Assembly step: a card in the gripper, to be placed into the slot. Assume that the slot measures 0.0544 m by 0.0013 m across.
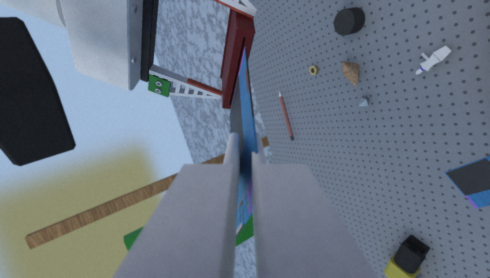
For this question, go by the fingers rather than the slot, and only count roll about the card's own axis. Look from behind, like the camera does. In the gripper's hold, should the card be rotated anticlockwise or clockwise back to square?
It should be rotated anticlockwise by 11.6 degrees.
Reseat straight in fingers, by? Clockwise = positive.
-11.6°
